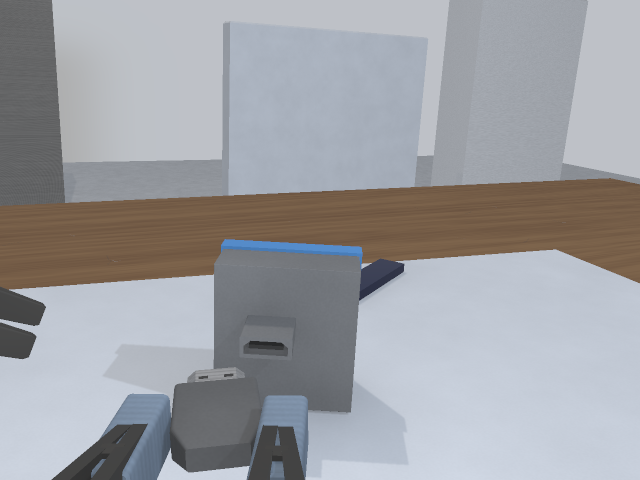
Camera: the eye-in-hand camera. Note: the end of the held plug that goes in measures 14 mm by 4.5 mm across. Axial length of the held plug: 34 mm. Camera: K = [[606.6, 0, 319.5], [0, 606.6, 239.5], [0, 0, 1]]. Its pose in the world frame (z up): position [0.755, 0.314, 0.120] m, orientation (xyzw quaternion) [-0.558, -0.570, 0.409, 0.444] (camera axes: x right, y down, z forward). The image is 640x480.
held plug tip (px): (216, 376)
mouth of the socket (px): (265, 348)
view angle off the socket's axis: 27 degrees
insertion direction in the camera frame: [0.03, -0.27, 0.96]
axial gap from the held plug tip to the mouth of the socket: 41.6 mm
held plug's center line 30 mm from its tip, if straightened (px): (187, 448)
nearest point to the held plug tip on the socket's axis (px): (247, 420)
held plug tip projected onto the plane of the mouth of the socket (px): (241, 312)
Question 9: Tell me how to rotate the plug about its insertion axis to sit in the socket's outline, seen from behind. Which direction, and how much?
Clockwise, 3 degrees
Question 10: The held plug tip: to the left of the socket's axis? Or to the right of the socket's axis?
left
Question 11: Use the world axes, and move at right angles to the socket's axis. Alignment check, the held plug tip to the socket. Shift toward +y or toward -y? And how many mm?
+y, 8.0 mm
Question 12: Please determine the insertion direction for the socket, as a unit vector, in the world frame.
[-1.00, 0.04, 0.00]
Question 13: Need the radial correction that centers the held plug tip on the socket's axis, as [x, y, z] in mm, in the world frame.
[0.4, 8.0, -11.9]
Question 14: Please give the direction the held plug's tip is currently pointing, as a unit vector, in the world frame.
[-0.99, -0.16, -0.02]
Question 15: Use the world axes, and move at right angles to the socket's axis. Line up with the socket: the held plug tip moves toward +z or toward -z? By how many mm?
-z, 11.9 mm
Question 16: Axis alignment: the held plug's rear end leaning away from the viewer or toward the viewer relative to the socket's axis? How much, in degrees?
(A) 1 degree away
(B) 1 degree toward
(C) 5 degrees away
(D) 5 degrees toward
D
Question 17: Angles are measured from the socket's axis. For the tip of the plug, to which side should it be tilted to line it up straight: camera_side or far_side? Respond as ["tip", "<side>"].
["tip", "camera_side"]
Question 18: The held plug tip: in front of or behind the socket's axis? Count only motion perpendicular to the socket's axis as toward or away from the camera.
in front
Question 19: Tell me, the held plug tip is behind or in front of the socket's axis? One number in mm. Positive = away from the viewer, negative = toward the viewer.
-9.4
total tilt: 12 degrees
